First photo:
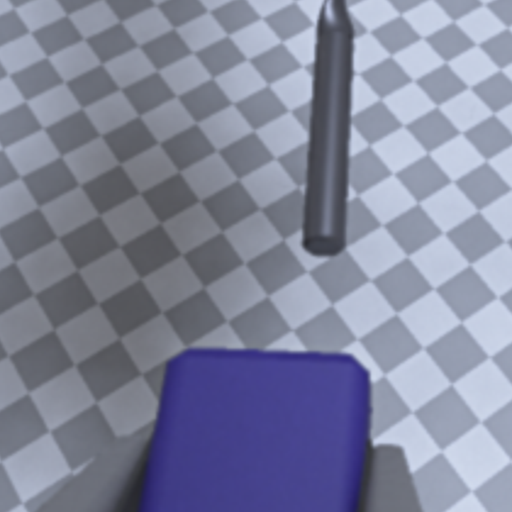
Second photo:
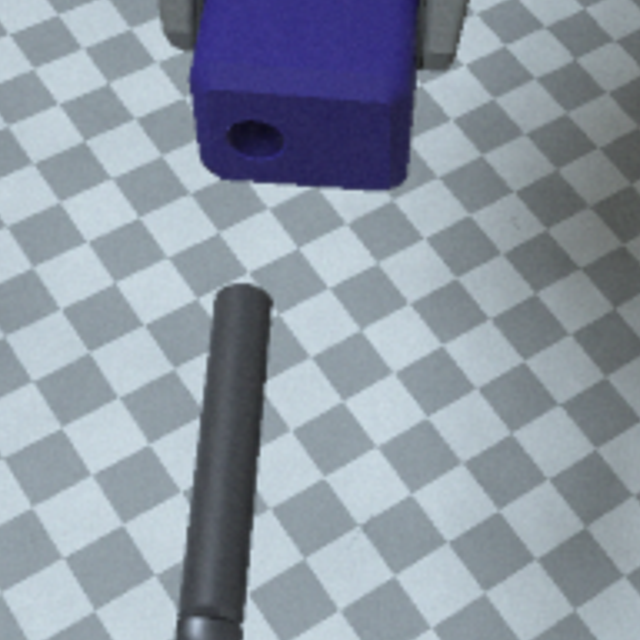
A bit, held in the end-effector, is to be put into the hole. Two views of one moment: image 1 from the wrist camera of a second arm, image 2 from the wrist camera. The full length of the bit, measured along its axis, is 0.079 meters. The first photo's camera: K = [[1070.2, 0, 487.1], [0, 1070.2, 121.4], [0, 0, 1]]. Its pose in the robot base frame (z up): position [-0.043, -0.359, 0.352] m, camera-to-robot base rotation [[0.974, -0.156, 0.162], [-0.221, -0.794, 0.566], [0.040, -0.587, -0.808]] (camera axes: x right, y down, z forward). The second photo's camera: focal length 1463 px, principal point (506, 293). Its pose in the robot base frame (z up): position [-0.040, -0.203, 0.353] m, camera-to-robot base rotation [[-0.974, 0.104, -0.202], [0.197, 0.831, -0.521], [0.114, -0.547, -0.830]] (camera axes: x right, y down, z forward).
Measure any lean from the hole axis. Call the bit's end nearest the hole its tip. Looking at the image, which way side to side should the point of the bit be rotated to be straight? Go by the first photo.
Left
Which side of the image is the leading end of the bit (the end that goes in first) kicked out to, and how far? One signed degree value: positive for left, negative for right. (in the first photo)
-3°
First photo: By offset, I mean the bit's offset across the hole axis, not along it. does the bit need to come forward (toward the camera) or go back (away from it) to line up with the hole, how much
forward, 2.8 mm
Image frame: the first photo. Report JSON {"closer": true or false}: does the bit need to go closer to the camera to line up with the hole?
{"closer": true}
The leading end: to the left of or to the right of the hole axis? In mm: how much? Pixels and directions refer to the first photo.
0.8 mm left
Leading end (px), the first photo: (323, 249)
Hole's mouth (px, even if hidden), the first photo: (316, 375)
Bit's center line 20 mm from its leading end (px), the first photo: (330, 125)
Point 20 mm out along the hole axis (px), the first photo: (332, 230)
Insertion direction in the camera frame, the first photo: [-0.01, 0.83, -0.56]
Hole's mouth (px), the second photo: (255, 141)
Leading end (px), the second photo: (244, 296)
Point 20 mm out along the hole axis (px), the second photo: (229, 291)
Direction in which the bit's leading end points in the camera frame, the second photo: [-0.02, -0.82, 0.57]
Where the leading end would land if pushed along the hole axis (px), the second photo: (267, 158)
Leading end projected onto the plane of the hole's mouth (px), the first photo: (308, 383)
